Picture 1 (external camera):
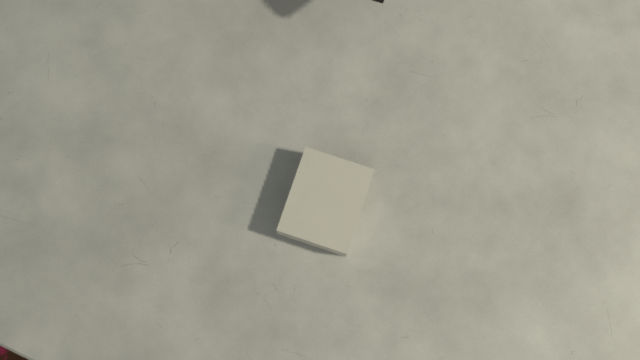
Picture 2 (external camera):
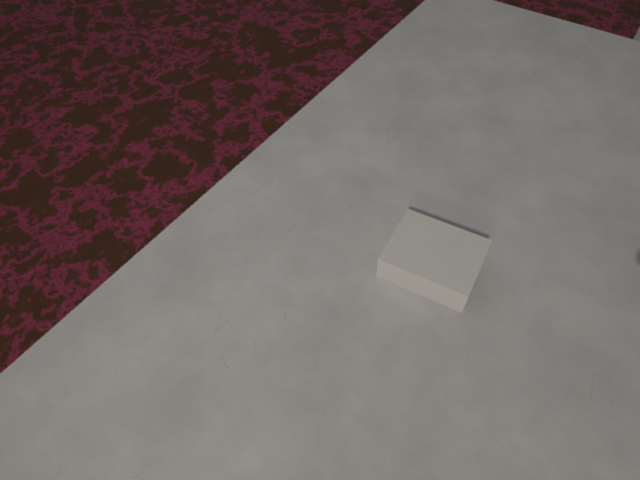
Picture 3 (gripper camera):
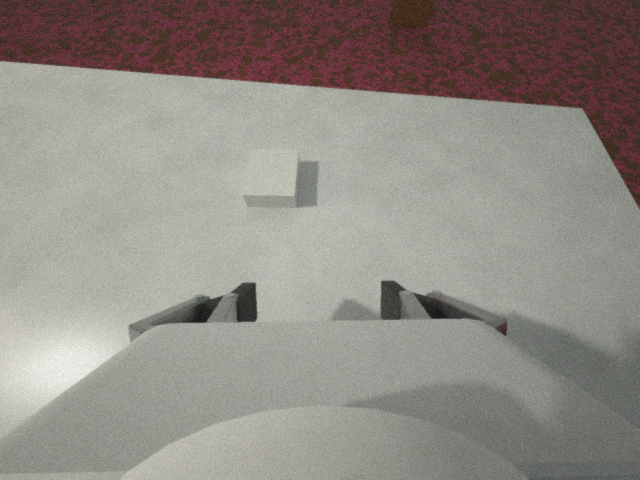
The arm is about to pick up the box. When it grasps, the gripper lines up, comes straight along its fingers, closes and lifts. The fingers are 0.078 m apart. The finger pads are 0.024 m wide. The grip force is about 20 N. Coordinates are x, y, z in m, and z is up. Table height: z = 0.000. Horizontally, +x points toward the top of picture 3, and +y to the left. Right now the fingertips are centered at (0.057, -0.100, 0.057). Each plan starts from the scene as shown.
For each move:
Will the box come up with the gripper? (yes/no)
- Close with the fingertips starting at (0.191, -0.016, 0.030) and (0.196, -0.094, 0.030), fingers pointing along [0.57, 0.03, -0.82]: no
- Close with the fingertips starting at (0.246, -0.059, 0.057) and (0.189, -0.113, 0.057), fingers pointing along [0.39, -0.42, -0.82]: no
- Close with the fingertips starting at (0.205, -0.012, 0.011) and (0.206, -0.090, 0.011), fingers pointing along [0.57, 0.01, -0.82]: yes
